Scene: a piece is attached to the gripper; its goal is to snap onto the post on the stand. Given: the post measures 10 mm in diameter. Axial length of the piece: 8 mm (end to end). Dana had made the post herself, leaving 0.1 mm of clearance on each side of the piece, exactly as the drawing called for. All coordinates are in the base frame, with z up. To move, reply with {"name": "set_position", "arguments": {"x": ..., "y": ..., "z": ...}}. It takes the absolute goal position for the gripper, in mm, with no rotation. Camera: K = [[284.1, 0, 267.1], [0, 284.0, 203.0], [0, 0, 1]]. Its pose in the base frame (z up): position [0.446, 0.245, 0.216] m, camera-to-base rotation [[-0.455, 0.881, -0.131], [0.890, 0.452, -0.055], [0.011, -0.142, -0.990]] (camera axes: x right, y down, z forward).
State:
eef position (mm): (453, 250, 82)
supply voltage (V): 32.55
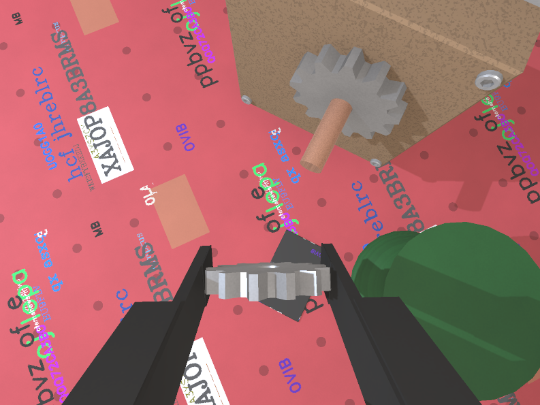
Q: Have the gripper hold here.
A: {"name": "set_position", "arguments": {"x": 453, "y": 250, "z": 82}}
